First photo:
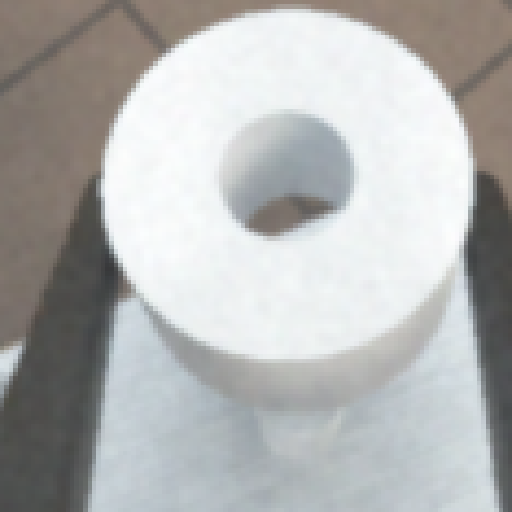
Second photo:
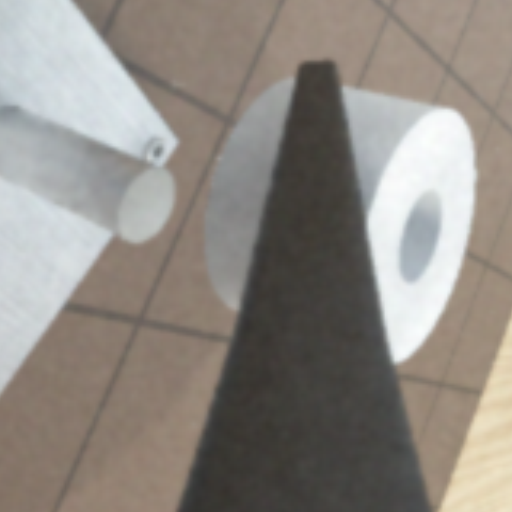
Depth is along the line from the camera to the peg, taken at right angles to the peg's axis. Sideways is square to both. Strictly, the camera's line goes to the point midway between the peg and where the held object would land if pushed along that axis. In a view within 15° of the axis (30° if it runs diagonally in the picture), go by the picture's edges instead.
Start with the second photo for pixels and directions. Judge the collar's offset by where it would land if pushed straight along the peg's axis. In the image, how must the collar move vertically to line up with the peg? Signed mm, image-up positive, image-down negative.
-8.0 mm

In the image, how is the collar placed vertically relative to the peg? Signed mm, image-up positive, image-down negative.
+8.0 mm

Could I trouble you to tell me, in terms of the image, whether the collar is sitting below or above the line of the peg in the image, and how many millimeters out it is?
Above, 8.0 mm

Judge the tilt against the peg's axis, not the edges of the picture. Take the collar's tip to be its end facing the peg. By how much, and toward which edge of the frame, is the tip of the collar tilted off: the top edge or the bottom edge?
5.1° toward the bottom edge

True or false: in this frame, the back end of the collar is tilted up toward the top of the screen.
True

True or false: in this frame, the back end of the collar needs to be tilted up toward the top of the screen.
False

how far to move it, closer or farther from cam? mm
closer, 6.5 mm

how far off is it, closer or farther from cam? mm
farther, 6.5 mm
